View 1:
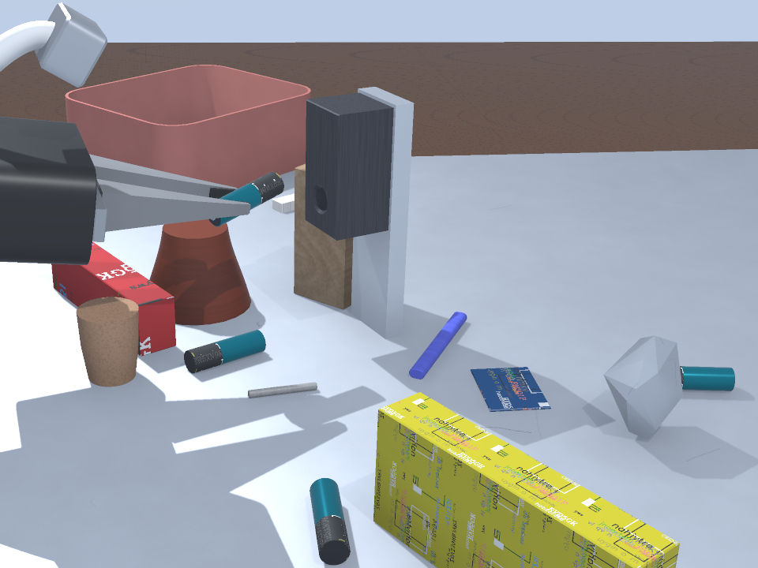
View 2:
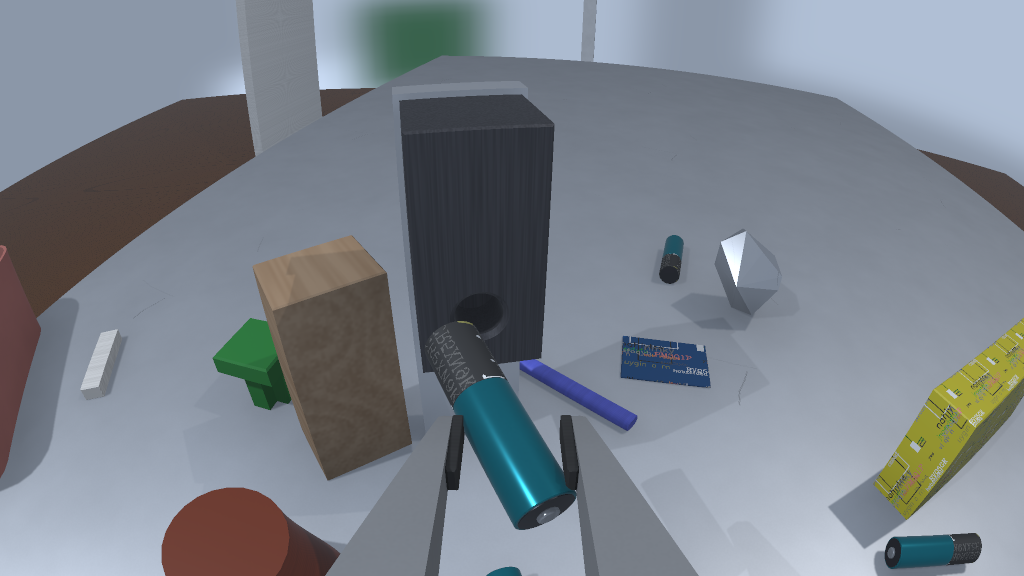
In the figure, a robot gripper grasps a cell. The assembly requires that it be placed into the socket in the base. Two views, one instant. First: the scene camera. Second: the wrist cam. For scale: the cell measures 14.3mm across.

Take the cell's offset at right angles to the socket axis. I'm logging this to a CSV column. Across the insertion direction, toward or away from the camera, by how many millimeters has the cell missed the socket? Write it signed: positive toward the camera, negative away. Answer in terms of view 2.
12.7

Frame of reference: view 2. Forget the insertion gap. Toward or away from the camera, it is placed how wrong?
Too much toward the camera

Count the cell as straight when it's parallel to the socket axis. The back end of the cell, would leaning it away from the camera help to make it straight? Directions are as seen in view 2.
No

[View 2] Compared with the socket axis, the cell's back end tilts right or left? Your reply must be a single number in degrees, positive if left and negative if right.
-13
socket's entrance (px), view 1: (319, 199)
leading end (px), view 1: (276, 182)
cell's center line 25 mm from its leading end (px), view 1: (245, 198)
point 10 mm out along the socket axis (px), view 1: (305, 201)
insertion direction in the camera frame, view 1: [0.84, -0.19, 0.50]
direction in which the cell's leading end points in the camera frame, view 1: [0.67, -0.44, 0.60]
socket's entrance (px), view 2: (479, 317)
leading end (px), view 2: (450, 341)
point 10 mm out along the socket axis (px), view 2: (485, 337)
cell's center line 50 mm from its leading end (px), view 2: (546, 512)
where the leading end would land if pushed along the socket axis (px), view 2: (441, 289)
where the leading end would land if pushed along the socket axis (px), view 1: (311, 176)

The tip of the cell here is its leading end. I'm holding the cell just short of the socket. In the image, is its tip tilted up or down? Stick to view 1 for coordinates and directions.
Up

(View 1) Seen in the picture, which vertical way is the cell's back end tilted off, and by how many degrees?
Down, 15°
